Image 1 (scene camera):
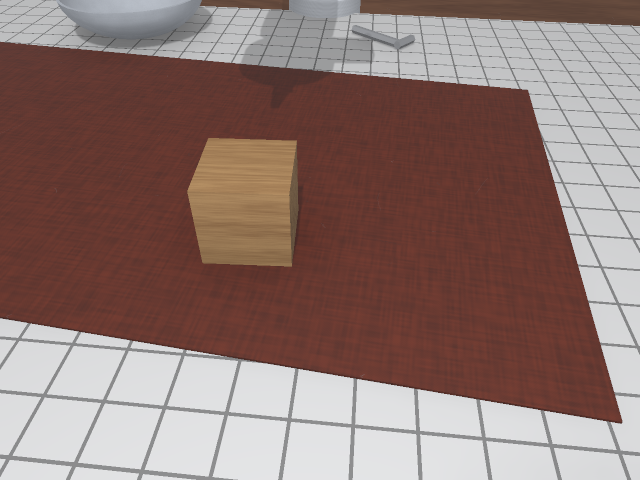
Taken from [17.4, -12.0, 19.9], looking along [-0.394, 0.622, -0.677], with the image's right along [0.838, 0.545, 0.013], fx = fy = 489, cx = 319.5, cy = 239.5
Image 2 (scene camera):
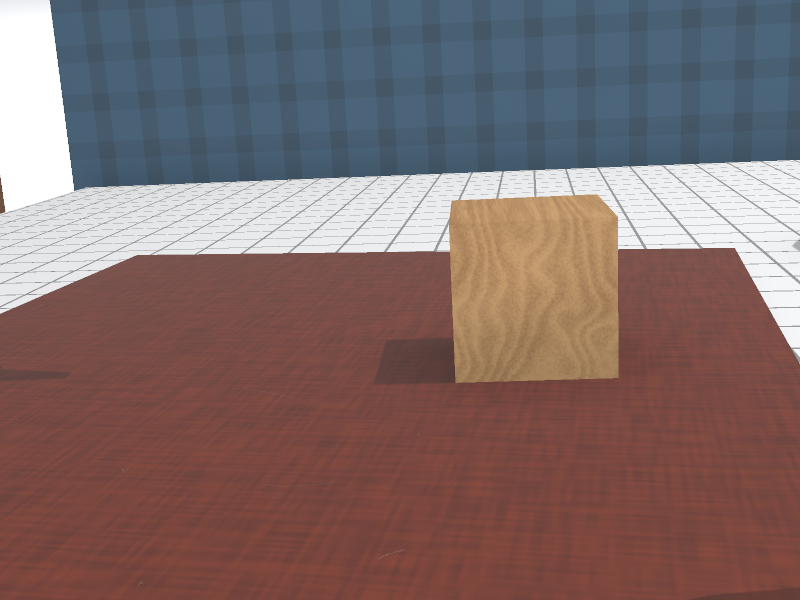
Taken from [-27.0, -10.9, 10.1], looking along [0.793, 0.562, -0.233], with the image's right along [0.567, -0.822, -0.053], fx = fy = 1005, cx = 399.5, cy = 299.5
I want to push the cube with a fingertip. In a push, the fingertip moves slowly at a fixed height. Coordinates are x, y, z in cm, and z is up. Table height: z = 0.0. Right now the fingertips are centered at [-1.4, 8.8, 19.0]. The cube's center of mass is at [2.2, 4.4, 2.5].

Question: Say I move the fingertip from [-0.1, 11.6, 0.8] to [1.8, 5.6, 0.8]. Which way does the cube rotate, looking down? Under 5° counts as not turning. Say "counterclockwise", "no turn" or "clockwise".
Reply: no turn
